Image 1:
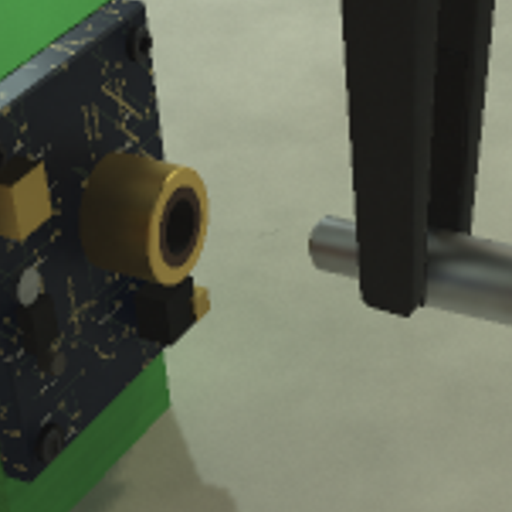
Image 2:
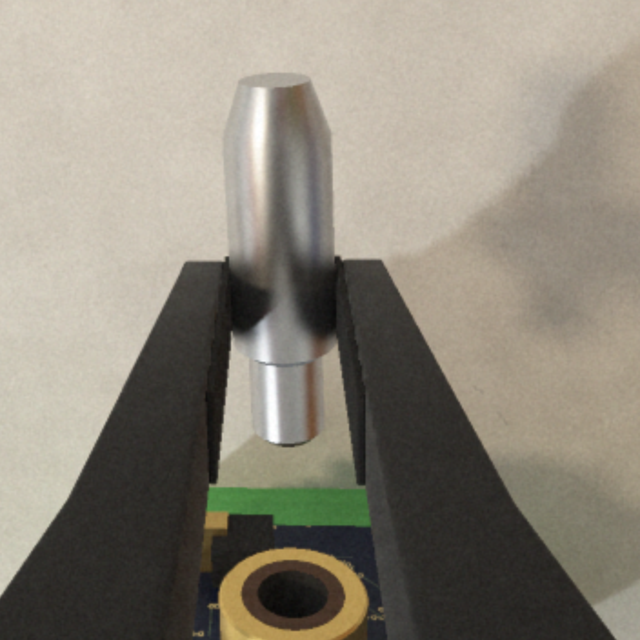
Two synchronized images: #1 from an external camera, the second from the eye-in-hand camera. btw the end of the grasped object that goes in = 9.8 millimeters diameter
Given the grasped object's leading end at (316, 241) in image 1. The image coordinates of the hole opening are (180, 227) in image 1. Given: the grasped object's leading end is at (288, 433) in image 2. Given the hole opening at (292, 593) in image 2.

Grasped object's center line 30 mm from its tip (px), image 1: (469, 275)
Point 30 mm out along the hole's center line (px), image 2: (289, 412)
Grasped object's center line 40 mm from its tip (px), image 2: (277, 150)
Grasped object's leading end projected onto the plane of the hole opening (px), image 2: (291, 611)
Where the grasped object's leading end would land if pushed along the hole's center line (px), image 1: (178, 208)
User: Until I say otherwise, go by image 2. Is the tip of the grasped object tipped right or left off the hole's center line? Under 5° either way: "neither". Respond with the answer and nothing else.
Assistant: neither
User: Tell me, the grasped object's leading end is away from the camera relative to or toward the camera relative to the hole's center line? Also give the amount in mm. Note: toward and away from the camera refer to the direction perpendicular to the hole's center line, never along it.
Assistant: Toward, 3.7 mm
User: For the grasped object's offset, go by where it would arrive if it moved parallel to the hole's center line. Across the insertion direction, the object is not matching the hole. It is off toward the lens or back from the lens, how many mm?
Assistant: Toward the lens, 3.7 mm.
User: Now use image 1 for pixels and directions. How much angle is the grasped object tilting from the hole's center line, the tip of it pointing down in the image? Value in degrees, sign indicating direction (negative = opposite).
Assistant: 0
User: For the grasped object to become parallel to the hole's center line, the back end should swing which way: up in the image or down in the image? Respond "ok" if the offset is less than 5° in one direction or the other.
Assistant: ok
